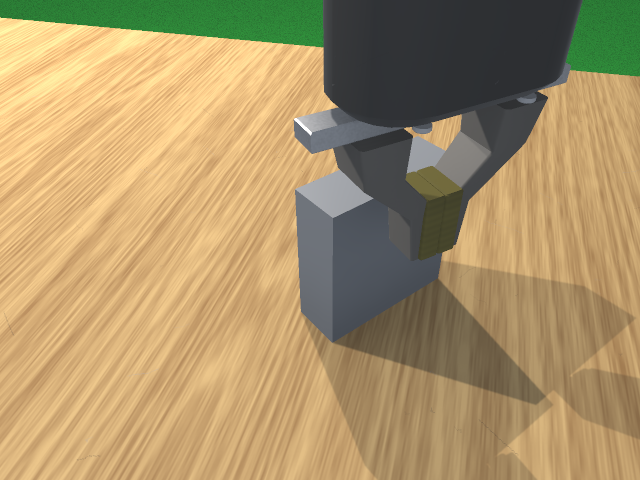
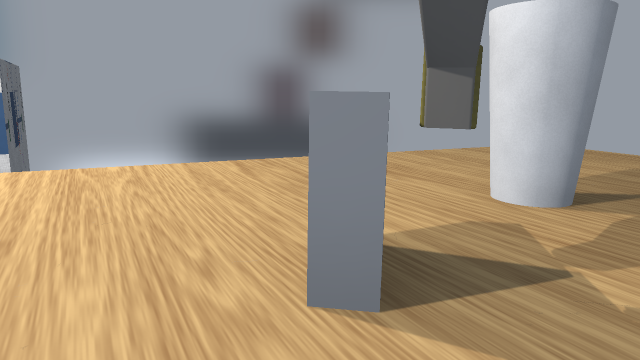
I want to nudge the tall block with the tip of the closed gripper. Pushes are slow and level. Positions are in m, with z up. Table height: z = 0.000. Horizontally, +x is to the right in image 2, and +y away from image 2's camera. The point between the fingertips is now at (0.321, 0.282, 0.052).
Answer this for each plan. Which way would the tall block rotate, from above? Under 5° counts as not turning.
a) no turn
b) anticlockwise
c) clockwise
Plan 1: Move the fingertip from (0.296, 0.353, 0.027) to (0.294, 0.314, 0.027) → a
